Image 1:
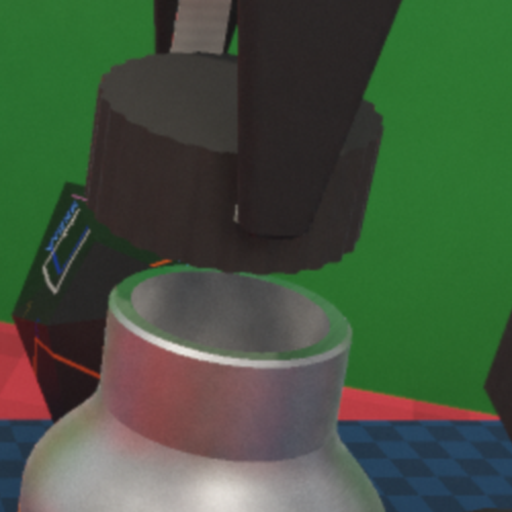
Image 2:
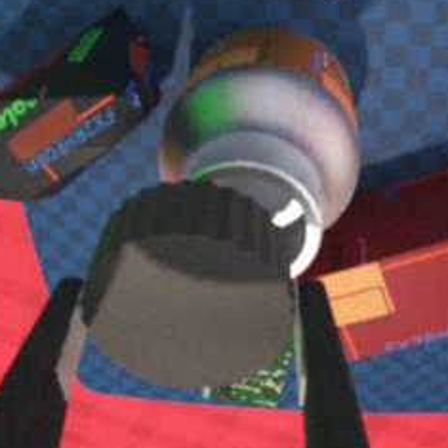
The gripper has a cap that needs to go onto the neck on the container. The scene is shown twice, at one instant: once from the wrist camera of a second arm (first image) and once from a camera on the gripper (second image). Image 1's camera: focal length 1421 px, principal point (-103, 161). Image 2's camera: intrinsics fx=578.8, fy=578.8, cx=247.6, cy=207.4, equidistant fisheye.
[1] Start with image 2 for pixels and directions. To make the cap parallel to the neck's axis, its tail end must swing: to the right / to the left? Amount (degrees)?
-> Left, 6°

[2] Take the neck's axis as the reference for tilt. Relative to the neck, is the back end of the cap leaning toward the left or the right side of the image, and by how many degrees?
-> Toward the right side, 6 degrees

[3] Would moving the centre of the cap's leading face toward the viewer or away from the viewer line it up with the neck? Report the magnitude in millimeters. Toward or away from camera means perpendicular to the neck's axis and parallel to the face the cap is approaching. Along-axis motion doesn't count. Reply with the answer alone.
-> Toward, 2.9 mm

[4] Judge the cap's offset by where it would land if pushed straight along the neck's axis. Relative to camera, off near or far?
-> Far
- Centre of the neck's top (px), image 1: (229, 309)
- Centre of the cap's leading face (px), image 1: (220, 209)
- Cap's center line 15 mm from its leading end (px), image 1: (233, 134)
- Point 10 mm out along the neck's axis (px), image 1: (236, 257)
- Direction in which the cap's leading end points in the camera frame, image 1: [-0.06, 0.91, 0.42]
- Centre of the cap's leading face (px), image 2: (193, 263)
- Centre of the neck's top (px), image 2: (243, 231)
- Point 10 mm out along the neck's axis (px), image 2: (239, 253)
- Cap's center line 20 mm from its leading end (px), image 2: (186, 316)
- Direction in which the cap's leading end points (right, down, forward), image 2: [0.00, -0.54, 0.84]
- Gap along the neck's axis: 14.9 mm
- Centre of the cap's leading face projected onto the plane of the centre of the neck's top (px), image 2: (203, 230)
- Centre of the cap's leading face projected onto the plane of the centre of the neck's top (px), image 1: (209, 284)
